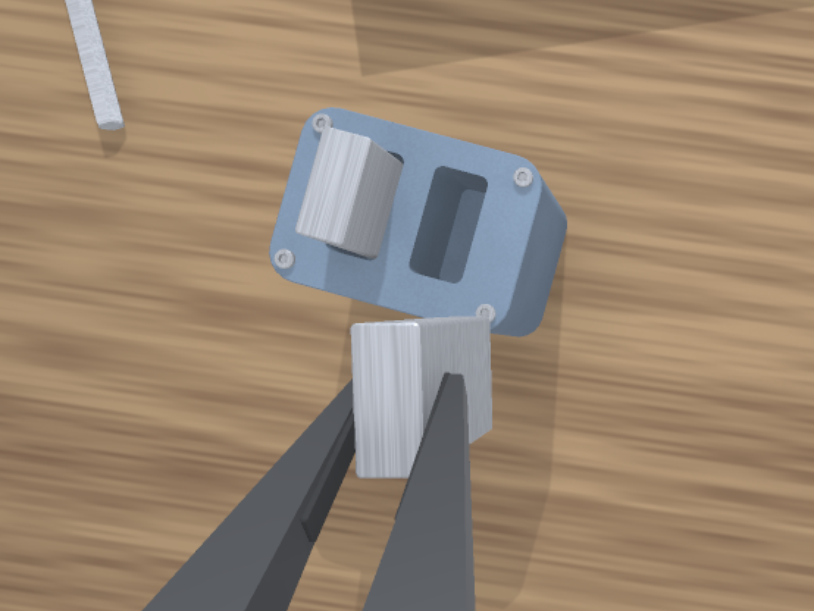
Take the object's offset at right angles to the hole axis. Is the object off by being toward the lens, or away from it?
Toward the lens, 21 mm.
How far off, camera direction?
21 mm too close to the camera.
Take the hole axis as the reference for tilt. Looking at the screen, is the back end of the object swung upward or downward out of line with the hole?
downward
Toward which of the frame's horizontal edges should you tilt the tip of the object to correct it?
Toward the bottom edge
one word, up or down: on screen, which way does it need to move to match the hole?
up
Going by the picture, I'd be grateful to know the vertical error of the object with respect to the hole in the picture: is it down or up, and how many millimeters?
Down, 34 mm
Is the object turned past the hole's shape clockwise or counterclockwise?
counterclockwise
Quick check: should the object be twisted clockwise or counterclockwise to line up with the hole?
clockwise
